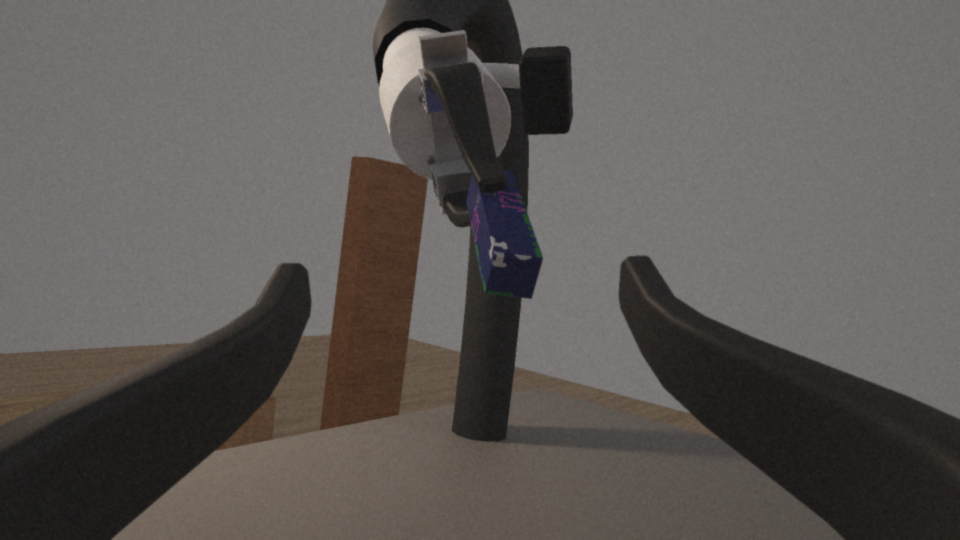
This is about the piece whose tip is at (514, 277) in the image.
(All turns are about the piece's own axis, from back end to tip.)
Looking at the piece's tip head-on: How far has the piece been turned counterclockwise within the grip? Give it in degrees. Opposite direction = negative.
-16
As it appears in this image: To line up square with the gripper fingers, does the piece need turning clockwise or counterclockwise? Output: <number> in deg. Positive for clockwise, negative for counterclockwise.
-16
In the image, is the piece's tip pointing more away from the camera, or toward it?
toward
